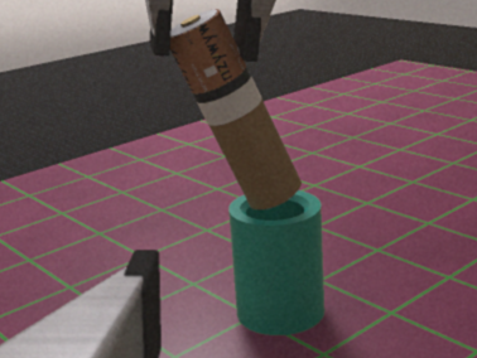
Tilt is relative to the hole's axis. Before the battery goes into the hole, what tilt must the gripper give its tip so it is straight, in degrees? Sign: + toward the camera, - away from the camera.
+4°

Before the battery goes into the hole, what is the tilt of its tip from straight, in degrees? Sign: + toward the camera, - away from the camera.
-4°

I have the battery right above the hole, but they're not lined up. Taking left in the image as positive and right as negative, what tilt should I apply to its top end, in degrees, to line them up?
-21°
